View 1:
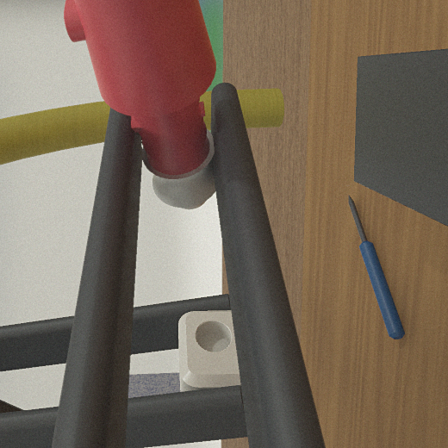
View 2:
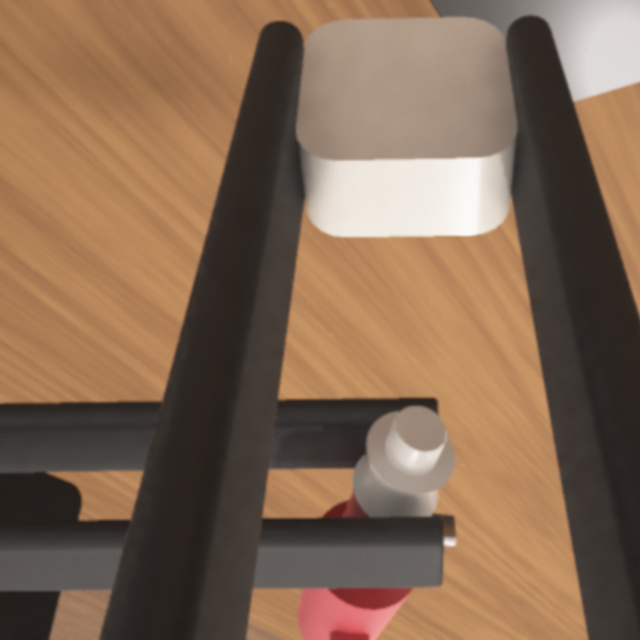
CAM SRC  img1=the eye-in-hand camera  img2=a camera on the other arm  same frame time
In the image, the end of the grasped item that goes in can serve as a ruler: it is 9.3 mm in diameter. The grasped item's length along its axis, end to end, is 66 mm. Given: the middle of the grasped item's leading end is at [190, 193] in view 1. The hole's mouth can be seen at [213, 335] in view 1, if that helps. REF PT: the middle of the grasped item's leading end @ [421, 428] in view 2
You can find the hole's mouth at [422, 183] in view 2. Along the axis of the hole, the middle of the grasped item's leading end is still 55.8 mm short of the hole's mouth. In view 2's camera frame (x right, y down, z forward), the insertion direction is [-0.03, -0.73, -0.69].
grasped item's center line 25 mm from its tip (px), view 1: [171, 125]
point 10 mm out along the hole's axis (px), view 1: [213, 314]
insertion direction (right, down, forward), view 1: [0.05, 0.83, 0.55]
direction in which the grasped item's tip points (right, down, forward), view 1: [0.21, 0.64, 0.74]
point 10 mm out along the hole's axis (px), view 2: [422, 231]
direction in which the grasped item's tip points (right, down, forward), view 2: [0.24, -0.80, -0.55]
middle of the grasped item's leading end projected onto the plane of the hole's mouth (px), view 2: [420, 220]
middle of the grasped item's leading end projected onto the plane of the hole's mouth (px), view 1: [193, 337]

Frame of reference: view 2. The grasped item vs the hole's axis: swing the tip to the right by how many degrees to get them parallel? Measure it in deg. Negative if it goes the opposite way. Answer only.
-16

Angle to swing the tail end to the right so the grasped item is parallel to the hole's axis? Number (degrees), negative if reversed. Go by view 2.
16

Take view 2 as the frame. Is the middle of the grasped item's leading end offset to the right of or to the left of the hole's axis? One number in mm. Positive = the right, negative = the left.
0

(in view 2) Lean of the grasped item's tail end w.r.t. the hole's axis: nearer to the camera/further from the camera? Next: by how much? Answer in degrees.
10° nearer

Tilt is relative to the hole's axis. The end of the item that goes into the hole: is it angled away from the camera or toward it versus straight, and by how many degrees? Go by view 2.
Away from the camera, 10°

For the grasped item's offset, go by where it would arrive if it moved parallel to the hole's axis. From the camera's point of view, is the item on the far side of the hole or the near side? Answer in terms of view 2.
The near side

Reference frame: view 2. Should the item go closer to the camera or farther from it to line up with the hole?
Farther

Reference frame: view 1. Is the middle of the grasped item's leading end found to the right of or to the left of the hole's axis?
left

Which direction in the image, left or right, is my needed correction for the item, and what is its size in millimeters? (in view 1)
Right, 6 mm
